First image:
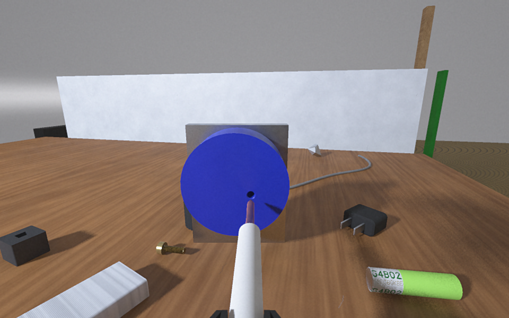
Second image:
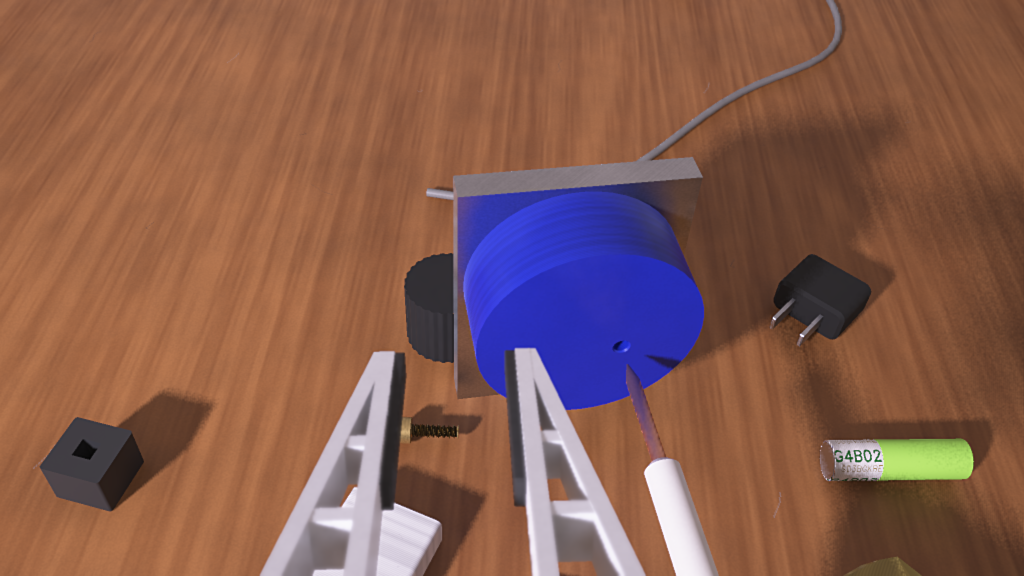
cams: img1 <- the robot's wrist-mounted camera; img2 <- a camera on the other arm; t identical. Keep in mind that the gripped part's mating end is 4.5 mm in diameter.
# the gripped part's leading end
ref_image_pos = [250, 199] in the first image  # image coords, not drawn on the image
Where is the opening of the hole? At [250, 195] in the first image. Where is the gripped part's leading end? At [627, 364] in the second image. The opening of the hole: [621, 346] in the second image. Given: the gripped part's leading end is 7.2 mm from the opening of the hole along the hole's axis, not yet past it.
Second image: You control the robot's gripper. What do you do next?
It's lined up and straight, so push it straight in.
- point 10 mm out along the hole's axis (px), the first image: [250, 201]
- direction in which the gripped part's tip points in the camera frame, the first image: [0.00, -0.25, 0.97]
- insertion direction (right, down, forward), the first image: [0.00, -0.25, 0.97]
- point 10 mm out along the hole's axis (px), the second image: [629, 370]
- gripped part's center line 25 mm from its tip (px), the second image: [648, 428]
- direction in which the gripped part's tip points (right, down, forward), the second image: [-0.17, -0.71, 0.68]
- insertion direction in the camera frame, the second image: [-0.17, -0.71, 0.68]
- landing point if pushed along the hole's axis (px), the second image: [621, 347]
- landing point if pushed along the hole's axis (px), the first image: [251, 195]
